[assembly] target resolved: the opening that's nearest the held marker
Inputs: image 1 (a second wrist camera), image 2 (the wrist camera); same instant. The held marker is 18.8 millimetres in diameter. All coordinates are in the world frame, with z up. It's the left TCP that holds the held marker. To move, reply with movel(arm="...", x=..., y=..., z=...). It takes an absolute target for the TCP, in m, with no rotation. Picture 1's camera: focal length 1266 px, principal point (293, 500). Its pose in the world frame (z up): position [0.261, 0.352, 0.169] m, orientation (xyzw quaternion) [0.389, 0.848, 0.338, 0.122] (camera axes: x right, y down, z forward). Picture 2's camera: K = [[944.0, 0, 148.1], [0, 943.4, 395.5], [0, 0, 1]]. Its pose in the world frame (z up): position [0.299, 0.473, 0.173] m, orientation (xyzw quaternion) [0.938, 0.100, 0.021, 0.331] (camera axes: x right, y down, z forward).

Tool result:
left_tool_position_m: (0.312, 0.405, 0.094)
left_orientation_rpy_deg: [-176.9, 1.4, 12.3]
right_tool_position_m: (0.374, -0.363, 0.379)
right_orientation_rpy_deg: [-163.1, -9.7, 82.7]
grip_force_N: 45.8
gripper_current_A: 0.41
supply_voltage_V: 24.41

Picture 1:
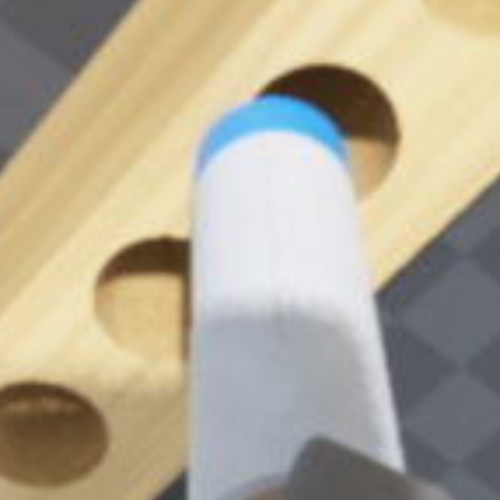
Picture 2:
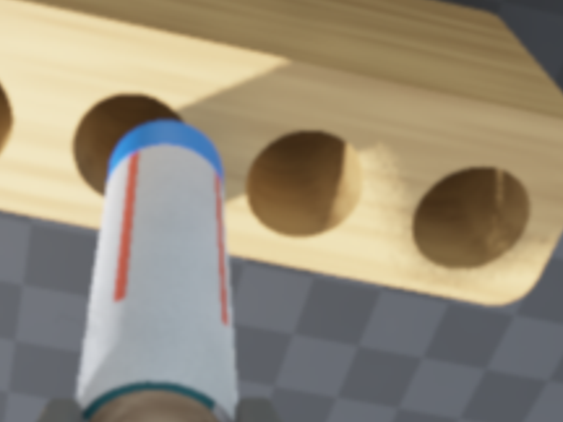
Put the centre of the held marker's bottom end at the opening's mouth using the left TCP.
movel(arm="left", x=0.306, y=0.407, z=0.094)
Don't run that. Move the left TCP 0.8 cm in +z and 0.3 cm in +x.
movel(arm="left", x=0.315, y=0.405, z=0.102)
